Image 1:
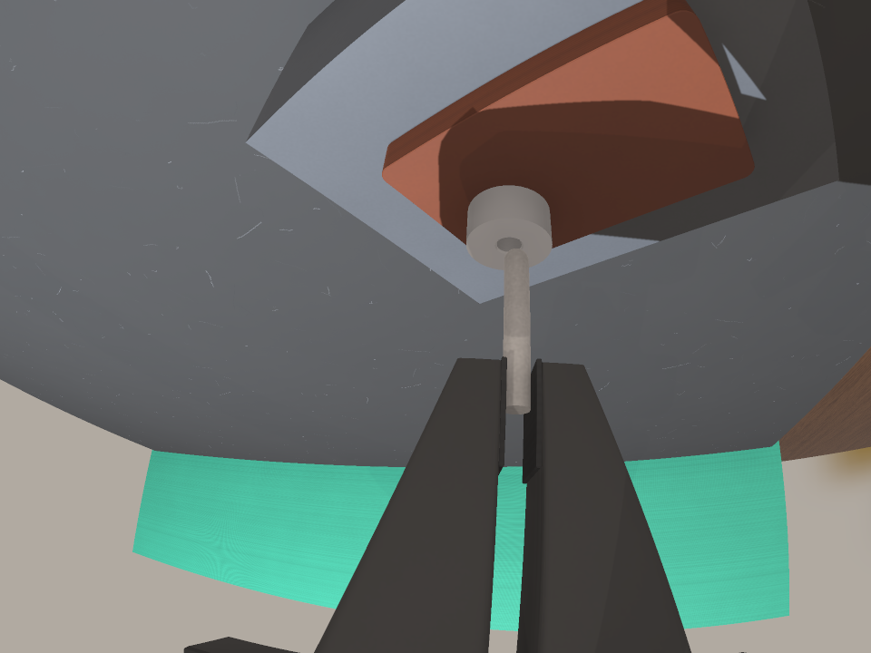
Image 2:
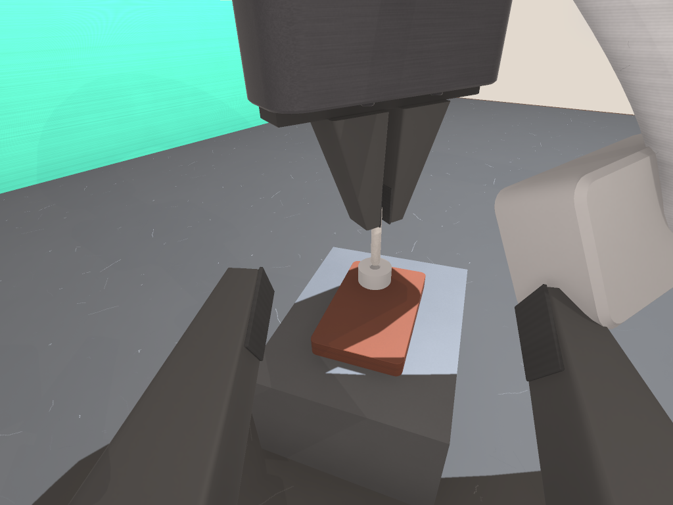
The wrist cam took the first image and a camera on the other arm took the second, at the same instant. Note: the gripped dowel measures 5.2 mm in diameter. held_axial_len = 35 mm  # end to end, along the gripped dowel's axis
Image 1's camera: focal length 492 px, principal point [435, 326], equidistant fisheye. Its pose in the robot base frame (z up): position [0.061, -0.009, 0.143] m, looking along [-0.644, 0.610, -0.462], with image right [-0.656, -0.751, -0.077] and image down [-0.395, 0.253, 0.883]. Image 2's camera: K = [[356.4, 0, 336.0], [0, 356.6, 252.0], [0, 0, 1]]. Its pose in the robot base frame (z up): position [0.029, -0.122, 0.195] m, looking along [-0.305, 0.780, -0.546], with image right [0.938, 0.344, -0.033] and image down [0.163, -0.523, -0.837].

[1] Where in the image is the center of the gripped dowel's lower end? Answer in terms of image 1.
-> [516, 251]
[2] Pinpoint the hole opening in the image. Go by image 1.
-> [509, 246]
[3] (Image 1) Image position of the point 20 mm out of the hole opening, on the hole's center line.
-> [509, 326]
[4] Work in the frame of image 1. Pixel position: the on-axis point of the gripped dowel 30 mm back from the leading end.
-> [516, 383]
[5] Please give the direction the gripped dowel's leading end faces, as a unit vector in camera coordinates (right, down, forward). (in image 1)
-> [0.08, -0.88, 0.46]
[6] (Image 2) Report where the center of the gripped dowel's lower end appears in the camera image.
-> [375, 264]
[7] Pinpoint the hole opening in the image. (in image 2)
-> [374, 266]
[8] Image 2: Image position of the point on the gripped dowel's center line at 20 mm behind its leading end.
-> [376, 233]
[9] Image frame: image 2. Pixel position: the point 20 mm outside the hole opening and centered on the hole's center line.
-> [375, 236]
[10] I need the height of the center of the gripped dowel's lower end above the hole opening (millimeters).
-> 2.8 mm
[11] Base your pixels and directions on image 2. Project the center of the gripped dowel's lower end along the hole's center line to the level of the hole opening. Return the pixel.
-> [375, 269]
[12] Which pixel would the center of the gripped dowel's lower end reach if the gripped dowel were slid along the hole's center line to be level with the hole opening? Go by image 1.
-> [516, 240]
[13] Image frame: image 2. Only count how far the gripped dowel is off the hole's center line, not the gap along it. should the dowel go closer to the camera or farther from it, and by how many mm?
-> farther from the camera, 2.5 mm
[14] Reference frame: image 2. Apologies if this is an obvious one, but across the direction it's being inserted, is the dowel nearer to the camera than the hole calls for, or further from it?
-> nearer
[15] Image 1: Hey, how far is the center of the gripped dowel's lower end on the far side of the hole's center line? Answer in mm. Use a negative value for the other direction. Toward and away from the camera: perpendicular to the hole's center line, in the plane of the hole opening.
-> -2.0
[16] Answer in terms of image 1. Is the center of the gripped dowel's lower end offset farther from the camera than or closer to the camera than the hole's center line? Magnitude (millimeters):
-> closer, 2.0 mm
